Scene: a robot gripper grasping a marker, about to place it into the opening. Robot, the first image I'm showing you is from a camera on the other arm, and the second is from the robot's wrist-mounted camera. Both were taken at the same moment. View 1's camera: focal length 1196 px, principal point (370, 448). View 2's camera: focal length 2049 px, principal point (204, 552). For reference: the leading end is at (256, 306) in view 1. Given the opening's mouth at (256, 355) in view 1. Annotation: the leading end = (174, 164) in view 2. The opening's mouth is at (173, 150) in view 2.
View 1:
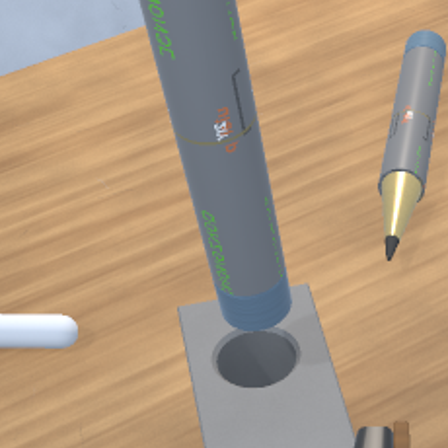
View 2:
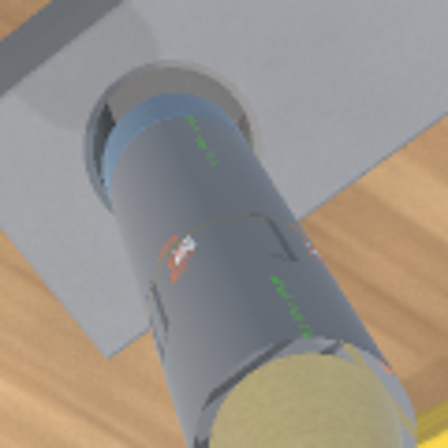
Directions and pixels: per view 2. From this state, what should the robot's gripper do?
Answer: Tilt the marker's back end 7 degrees left, pivoting on its leading end. Move the marker 2.7 mm down in the image. Then guide it straight in.
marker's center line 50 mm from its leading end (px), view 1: (224, 160)
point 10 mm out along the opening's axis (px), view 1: (252, 329)
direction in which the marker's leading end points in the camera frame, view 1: [0.07, 0.56, 0.83]
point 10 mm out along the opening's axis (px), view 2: (172, 167)
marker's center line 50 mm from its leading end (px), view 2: (224, 271)
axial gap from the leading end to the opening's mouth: 19.7 mm
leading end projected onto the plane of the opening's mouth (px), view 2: (176, 130)
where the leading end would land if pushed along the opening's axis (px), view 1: (264, 359)
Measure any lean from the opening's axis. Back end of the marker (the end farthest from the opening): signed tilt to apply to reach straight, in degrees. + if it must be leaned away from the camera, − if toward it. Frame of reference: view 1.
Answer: 6°
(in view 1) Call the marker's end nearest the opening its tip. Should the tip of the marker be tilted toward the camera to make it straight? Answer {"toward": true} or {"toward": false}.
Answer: {"toward": true}
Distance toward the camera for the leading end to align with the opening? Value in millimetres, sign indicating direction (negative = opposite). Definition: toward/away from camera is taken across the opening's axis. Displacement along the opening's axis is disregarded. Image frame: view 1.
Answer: -1.9
